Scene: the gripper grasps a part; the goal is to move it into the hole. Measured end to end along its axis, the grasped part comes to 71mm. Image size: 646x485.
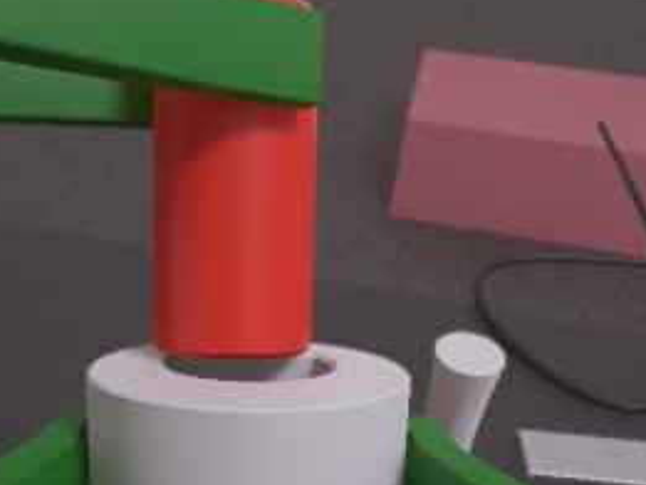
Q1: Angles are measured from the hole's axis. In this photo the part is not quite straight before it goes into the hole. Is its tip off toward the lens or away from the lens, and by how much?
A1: Toward the lens, 5°
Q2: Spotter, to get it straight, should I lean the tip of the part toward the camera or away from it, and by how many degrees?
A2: Away from the camera, 5°
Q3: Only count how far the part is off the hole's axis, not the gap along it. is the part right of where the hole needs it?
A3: no
